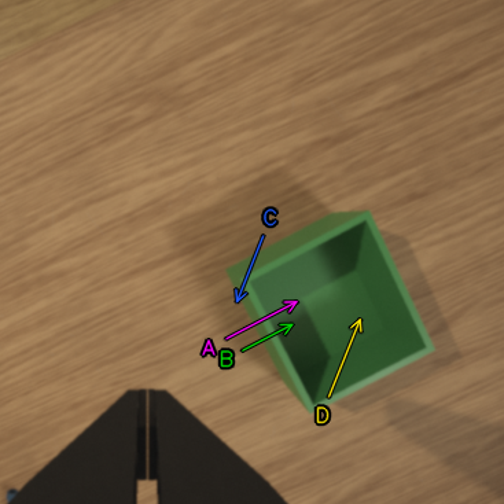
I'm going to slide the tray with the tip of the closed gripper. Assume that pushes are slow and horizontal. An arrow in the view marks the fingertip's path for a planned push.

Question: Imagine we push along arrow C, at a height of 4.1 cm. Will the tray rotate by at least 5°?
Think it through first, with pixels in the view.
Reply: The push goes from [263, 235] to [237, 301].
In the view, it goes mostly down.
The center of mass is at [319, 305]. Projected to the push's height, it's at [333, 312].
The push's line passes left of the center of mass.
Pushing down, left of the center of mass, turns it counterclockwise.
Answer: Yes.
